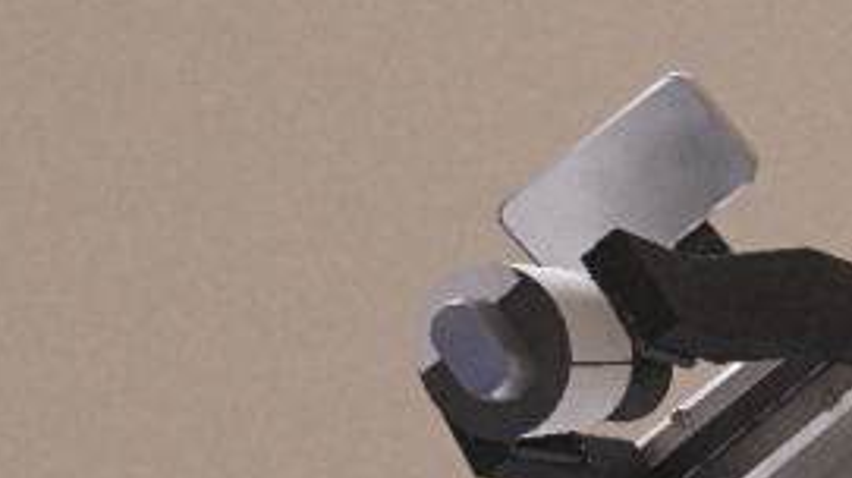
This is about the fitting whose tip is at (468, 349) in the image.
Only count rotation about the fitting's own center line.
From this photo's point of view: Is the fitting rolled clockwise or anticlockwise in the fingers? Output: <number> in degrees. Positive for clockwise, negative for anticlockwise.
-5
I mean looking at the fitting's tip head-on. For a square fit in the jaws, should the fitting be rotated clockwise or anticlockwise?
Clockwise
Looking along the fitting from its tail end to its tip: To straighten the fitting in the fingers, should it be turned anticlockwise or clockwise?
Anticlockwise
